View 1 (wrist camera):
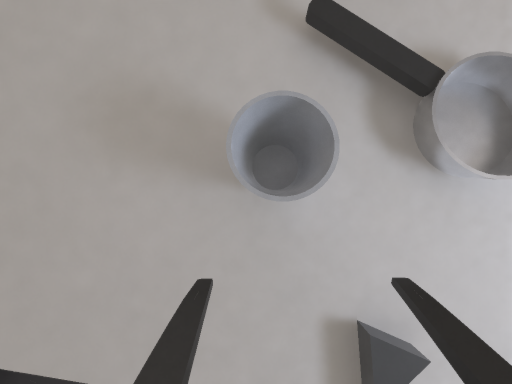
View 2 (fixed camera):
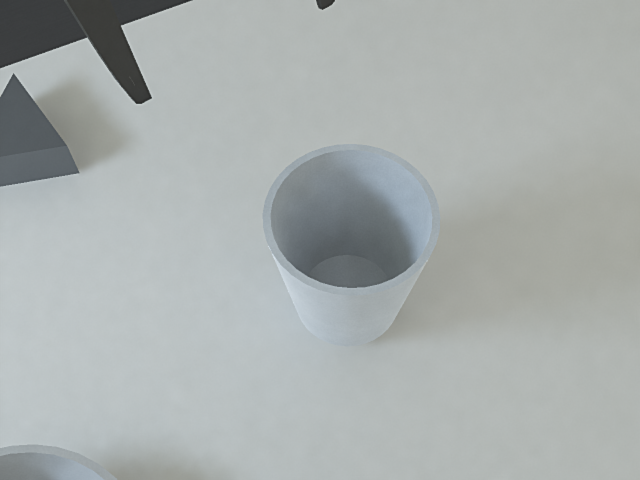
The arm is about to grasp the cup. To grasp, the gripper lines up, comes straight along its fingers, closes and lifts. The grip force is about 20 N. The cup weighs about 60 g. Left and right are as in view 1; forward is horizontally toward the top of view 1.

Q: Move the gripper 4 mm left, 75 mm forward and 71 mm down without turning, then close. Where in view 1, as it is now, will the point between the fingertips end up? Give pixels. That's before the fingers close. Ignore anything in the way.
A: (279, 162)

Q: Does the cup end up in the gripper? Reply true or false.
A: true

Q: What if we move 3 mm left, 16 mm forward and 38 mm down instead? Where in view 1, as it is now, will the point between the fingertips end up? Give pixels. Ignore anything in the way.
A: (285, 238)

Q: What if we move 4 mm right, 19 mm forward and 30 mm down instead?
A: (298, 234)

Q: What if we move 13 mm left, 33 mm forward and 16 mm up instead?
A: (277, 215)

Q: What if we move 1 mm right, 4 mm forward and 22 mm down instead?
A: (295, 261)
